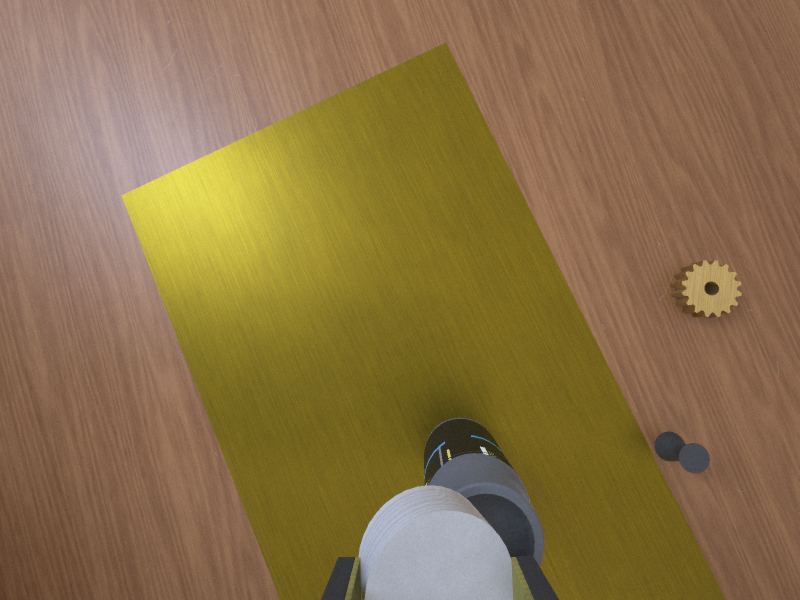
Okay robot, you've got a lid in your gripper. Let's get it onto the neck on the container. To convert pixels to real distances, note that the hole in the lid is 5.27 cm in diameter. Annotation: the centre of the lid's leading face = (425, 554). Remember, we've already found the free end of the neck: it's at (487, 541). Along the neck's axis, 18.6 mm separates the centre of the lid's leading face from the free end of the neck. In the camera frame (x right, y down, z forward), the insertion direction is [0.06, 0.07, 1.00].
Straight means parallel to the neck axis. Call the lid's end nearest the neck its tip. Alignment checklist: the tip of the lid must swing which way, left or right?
right
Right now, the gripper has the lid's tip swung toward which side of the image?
Left
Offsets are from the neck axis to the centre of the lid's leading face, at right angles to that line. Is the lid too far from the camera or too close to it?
Too close to the camera, by 8.4 mm.
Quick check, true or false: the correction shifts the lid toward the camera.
False
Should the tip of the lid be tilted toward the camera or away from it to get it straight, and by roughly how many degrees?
Away from the camera, 3°
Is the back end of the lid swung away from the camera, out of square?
Yes
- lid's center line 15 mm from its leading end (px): (436, 578)
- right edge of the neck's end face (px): (541, 534)
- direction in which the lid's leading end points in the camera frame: [-0.20, 0.07, 0.98]
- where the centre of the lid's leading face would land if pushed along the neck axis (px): (424, 530)
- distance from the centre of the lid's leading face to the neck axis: 28.8 mm
